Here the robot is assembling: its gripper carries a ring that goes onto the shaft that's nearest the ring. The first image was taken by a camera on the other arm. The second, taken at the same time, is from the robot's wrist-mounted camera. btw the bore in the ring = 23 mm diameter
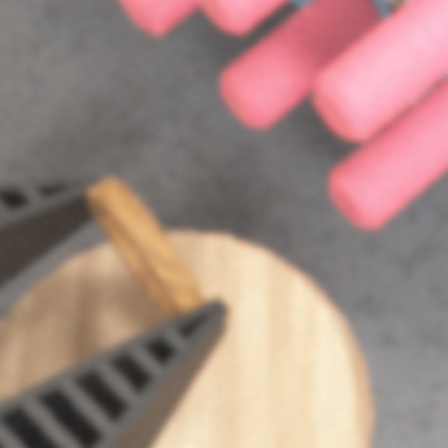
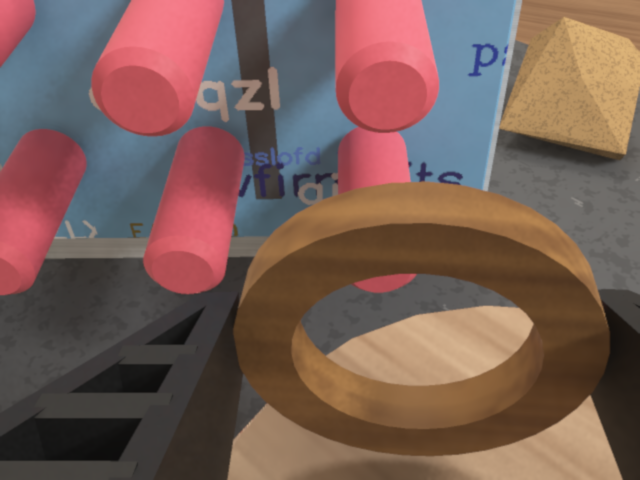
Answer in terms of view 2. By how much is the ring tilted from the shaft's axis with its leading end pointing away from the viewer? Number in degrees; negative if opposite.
+1.0
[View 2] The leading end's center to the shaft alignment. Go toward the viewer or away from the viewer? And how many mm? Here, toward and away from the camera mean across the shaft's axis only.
away, 2 mm
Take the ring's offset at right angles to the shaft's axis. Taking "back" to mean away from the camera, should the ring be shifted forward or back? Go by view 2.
back
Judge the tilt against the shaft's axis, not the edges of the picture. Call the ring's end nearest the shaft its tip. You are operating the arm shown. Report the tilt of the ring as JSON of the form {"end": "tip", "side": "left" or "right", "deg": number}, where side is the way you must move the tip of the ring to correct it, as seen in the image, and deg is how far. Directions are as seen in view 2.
{"end": "tip", "side": "left", "deg": 4.7}
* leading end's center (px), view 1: (160, 249)
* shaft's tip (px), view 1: (334, 114)
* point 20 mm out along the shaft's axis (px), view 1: (260, 175)
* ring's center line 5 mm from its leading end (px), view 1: (139, 264)
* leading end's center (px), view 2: (414, 316)
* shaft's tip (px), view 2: (387, 96)
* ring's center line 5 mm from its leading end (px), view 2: (414, 357)
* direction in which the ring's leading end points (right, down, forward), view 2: [0.10, -0.67, 0.73]
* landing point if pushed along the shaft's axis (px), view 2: (387, 82)
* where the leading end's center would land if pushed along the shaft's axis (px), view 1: (332, 108)
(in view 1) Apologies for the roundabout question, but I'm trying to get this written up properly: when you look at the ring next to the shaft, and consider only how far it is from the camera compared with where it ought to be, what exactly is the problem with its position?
It's too close to the camera
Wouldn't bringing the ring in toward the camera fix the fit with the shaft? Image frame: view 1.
No
